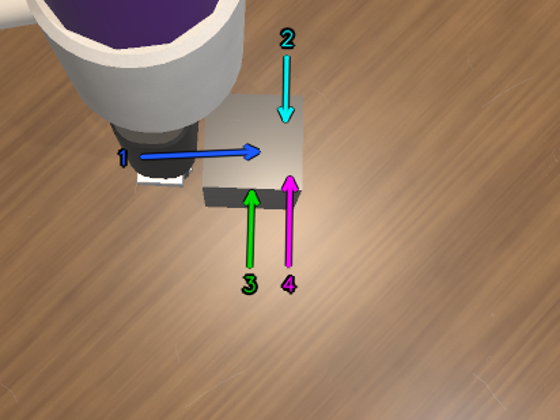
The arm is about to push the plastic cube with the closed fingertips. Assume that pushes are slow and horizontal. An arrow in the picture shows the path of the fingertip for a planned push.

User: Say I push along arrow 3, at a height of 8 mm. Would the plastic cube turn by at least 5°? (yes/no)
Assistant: no

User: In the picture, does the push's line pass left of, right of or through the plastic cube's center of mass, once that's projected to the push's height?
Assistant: Through it

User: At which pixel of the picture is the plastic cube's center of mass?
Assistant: [251, 154]

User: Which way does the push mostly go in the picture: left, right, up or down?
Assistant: up
